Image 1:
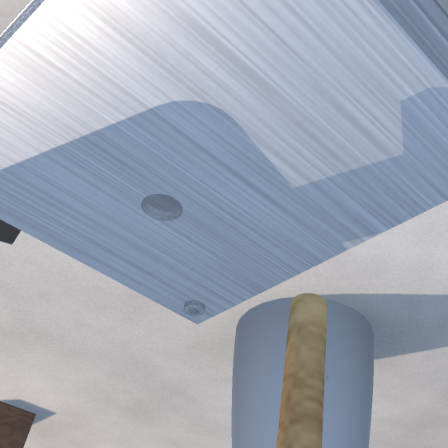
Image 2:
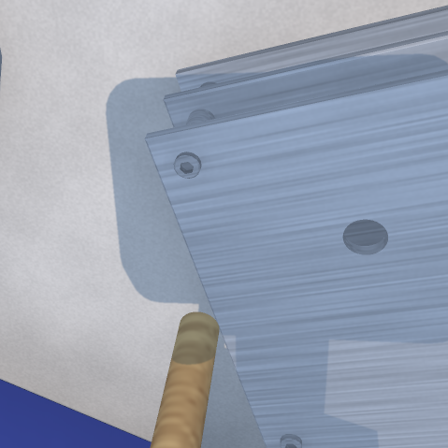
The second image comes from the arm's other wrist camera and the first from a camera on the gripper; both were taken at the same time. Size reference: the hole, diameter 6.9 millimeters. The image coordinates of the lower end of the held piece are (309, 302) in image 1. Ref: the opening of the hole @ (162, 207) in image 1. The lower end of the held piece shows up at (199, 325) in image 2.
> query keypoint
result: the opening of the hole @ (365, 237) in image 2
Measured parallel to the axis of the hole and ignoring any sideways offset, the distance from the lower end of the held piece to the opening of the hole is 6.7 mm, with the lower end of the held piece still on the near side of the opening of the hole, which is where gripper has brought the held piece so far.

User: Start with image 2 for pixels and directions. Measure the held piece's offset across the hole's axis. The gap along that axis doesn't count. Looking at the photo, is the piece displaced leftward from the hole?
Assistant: Yes
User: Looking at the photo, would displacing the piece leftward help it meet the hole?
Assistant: No
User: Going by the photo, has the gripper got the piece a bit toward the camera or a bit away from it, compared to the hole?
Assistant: A bit away from the camera, 16 mm.
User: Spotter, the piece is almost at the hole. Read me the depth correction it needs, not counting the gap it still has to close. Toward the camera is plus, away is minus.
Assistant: +16 mm
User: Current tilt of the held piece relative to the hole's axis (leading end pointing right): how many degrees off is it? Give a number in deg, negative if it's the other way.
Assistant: -1
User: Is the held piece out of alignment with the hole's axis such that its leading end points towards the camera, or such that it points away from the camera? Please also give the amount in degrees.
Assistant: away, 1°
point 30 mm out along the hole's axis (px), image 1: (107, 390)
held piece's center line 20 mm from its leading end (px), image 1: (300, 421)
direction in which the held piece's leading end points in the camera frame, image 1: [0.05, -0.66, 0.75]
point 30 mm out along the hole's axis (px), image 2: (384, 403)
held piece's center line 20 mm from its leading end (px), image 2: (178, 434)
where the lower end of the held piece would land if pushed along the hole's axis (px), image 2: (205, 296)
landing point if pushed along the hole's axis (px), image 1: (310, 269)
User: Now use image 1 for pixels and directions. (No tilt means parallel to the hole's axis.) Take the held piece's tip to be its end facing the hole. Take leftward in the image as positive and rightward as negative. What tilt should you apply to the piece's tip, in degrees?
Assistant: 2°
